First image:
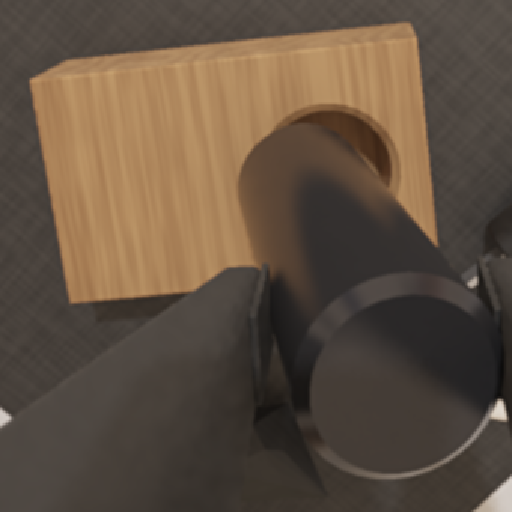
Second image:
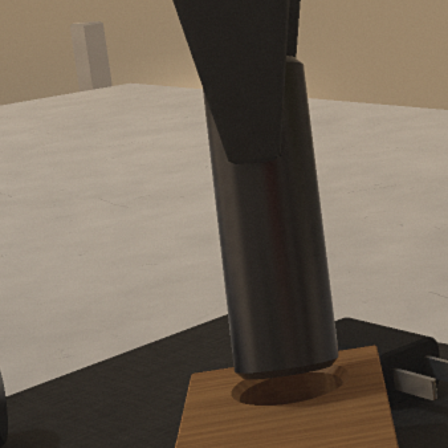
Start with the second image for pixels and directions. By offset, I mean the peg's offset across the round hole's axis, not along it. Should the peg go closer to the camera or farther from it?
Farther
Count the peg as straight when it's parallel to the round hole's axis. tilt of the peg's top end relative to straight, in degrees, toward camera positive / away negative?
-13°
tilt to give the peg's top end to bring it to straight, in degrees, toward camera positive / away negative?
+13°
